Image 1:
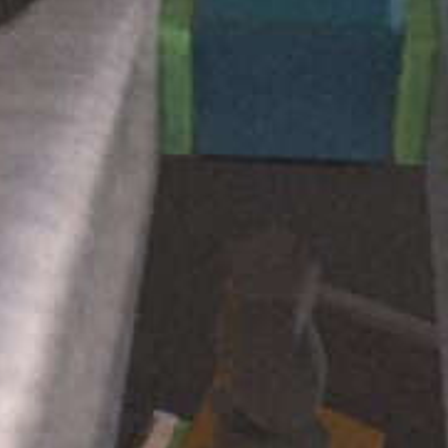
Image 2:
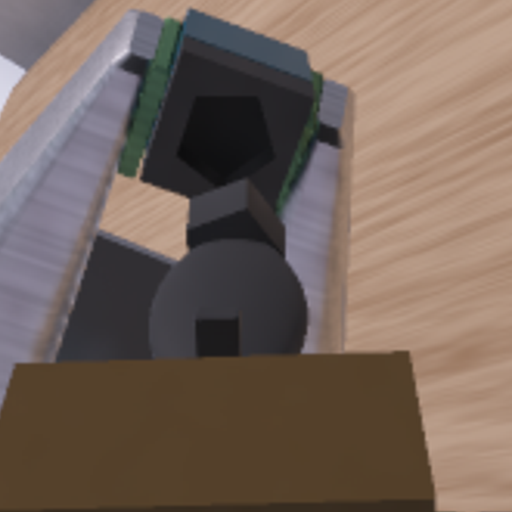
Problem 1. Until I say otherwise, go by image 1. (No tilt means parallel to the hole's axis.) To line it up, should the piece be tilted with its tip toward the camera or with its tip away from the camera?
Tilt it 2° with its tip toward the camera.
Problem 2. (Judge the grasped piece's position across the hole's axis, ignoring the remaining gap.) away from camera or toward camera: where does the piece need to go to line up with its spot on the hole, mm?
away from camera, 2.3 mm
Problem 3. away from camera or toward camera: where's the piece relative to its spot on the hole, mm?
toward camera, 2.3 mm
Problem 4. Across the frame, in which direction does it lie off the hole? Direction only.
left
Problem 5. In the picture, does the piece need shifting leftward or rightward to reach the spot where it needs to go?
It needs shifting rightward.
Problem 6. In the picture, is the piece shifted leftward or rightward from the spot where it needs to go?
It's shifted leftward.
